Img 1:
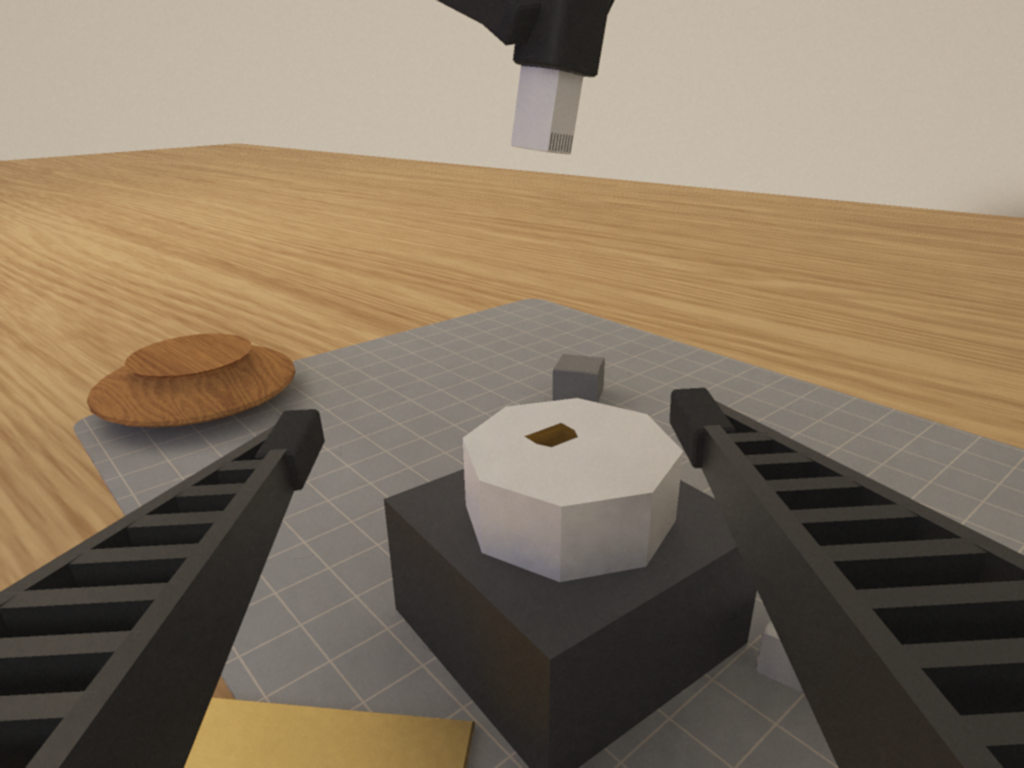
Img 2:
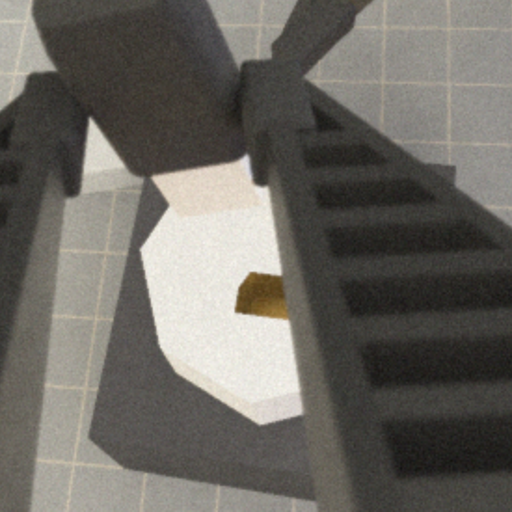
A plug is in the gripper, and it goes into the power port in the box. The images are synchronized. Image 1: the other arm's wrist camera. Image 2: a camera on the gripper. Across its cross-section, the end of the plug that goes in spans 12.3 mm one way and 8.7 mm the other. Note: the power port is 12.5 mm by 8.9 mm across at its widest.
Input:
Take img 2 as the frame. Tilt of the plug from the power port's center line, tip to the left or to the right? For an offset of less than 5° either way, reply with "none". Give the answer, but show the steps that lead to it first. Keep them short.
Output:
Tip at (220, 185)
30 mm back along its center line: (156, 73)
If it were straight, that would be at (189, 86)
The difference has a component of 28.7 px to the left
At about 8.32 px/mm, that's 28.7 / 8.32 = 3.4 mm
Its top leans asin(3.4 / 30) = 7° that way, so its tip points to the right
=> right
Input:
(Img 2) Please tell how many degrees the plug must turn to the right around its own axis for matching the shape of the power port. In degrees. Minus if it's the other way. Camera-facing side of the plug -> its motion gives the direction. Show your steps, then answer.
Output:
Across its tip, its midline runs from (179, 192) to (262, 178)
Matched to the power port, that would run from (180, 183) to (261, 187)
So it's rolled about 13° to the right
=> -13
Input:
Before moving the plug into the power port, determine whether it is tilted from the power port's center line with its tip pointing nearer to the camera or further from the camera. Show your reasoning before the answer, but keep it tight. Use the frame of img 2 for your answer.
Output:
If it were straight, the plug would be seen about 24° from end-on
It's seen about 31° from end-on
Its top leans 31 - 24 = 7° further from the camera, so its tip points nearer to the camera
=> nearer
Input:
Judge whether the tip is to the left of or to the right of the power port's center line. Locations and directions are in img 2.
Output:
left
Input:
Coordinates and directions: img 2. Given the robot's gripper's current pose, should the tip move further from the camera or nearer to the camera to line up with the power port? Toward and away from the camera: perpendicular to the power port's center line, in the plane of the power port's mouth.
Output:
further
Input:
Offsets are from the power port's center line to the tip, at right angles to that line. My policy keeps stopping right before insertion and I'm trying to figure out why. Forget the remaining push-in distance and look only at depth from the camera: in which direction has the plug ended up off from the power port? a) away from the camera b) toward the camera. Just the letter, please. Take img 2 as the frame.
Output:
b
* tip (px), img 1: (543, 150)
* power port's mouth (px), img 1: (553, 435)
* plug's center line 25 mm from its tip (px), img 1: (562, 22)
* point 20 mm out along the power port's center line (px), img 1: (554, 363)
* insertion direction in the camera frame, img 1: [0.01, 0.91, 0.42]
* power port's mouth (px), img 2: (268, 295)
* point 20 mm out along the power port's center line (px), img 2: (259, 262)
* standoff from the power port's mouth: 68.2 mm
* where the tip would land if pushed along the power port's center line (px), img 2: (262, 321)
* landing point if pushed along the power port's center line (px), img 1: (541, 427)
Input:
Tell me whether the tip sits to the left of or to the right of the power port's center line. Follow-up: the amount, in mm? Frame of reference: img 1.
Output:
left, 3.2 mm
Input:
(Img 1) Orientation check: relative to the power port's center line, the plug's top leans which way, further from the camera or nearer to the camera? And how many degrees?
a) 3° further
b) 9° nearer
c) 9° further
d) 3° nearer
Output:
a
